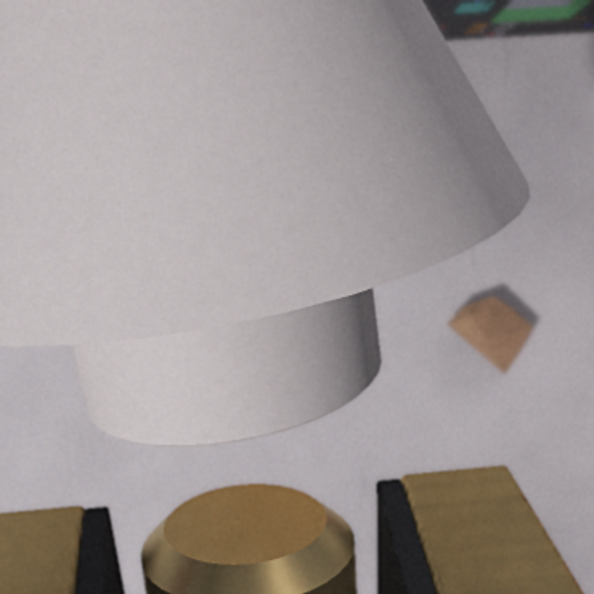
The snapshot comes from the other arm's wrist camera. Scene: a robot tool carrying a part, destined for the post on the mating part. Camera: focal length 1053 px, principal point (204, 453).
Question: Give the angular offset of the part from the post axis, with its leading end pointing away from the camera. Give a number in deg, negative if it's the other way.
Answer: -1
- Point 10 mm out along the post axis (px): (232, 396)
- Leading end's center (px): (233, 382)
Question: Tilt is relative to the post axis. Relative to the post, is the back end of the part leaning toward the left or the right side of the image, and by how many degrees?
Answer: Toward the left side, 5 degrees
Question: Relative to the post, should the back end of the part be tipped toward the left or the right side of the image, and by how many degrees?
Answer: Toward the right side, 5 degrees
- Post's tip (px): (244, 521)
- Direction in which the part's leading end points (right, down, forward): [0.18, 0.89, 0.42]
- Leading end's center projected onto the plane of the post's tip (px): (246, 521)
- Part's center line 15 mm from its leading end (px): (193, 165)
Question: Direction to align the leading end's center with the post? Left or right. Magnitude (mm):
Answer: 0 mm
